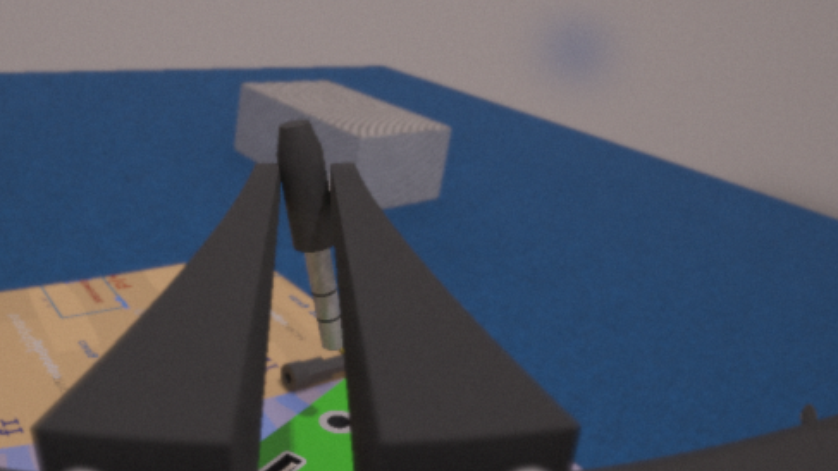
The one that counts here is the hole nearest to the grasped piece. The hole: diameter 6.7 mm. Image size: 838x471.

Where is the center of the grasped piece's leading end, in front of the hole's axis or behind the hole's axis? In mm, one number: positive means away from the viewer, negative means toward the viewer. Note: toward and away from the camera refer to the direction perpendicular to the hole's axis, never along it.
-4.3
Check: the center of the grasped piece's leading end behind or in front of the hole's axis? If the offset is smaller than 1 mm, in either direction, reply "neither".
In front
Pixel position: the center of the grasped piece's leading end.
[334, 346]
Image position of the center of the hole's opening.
[338, 421]
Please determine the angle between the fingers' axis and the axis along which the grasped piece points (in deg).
90°
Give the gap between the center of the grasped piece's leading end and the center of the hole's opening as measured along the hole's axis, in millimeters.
27.7 mm
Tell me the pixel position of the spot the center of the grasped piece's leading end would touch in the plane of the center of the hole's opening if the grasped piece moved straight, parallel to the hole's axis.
[325, 429]
